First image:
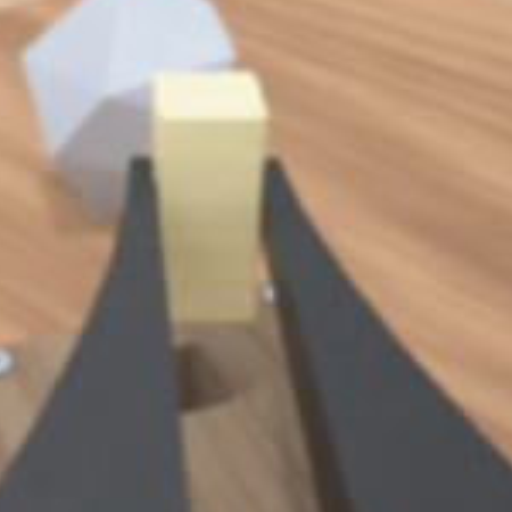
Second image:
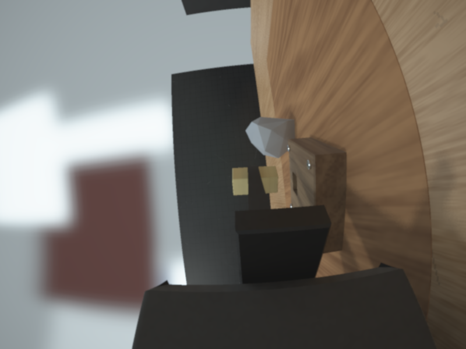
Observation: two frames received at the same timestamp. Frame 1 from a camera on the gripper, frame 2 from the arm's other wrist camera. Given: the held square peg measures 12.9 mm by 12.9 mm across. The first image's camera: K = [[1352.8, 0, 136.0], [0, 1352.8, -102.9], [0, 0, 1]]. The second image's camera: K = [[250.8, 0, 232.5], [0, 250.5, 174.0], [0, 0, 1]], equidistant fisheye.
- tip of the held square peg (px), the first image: [200, 294]
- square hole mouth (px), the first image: [170, 381]
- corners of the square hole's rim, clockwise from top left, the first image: [104, 364], [197, 341], [239, 399], [141, 425]
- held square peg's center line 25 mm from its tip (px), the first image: [207, 115]
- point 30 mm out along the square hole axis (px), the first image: [168, 173]
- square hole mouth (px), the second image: [294, 183]
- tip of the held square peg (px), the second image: [276, 179]
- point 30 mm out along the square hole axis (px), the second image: [249, 188]
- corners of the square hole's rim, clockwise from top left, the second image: [292, 171], [296, 176], [297, 196], [293, 190]
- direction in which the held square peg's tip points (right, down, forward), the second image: [1.00, -0.06, -0.04]
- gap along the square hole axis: 12 mm
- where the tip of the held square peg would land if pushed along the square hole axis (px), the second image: [294, 177]
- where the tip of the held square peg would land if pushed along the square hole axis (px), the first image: [200, 374]
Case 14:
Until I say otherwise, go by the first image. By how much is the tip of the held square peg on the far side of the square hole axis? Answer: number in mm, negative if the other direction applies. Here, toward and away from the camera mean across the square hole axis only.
2
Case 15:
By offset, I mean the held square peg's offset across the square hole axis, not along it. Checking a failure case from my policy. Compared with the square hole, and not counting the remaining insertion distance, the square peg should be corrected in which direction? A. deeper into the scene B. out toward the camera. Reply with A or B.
B
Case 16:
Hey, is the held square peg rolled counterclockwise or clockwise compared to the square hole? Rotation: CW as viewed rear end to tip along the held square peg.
clockwise
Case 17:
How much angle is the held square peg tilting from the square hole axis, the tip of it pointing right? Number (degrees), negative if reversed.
-2
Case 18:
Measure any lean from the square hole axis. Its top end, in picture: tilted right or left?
right
